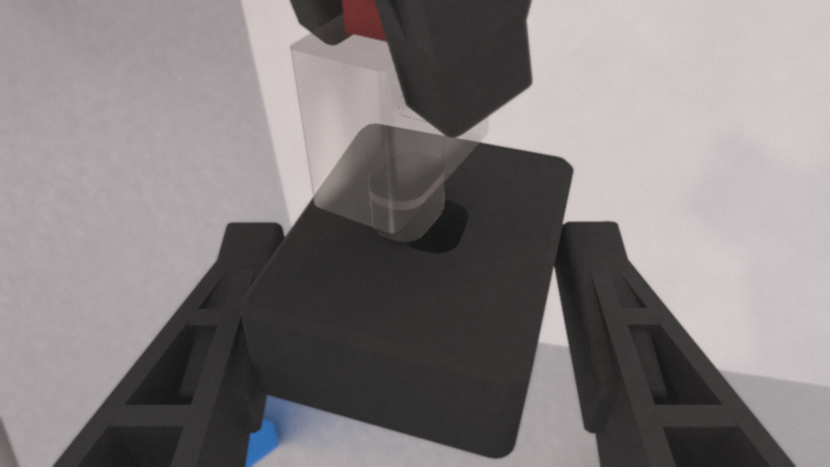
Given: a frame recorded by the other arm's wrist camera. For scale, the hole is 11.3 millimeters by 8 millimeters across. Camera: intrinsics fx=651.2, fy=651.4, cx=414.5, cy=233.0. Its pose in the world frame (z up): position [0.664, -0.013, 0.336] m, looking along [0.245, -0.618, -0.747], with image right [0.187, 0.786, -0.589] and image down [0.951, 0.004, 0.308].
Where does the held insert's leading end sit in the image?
(408, 216)
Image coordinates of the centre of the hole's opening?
(435, 224)
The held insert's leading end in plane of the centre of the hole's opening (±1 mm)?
Yes
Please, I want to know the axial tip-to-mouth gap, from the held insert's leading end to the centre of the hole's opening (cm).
0.04 cm
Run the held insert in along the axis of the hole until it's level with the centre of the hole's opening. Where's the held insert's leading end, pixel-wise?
(408, 218)
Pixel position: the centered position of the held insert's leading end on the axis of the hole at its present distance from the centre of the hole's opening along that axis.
(435, 222)
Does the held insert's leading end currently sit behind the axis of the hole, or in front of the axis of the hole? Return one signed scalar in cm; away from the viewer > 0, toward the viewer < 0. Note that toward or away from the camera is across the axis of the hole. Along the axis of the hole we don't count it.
0.11
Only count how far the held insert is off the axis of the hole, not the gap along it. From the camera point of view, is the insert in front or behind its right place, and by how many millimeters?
Behind, 1.1 mm
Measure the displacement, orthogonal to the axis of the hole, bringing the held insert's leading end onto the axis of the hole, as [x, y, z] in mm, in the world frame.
[1.3, 3.4, -1.3]
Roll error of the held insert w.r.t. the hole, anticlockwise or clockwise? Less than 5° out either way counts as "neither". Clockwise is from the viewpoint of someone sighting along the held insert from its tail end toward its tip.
Clockwise
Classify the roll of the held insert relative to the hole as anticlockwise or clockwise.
Clockwise
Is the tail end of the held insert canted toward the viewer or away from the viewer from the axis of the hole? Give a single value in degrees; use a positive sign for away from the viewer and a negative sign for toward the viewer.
0
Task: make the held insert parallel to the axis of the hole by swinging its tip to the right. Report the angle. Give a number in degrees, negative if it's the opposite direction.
-3
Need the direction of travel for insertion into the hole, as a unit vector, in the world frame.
[0.88, -0.42, -0.24]
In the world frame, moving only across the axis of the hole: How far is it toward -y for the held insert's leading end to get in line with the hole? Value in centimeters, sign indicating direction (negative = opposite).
-0.34
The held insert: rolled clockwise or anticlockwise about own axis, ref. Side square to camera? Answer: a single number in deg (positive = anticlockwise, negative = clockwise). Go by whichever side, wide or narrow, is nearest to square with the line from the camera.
-32
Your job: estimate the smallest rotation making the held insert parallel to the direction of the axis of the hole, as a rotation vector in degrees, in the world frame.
[-1, -1, -2]
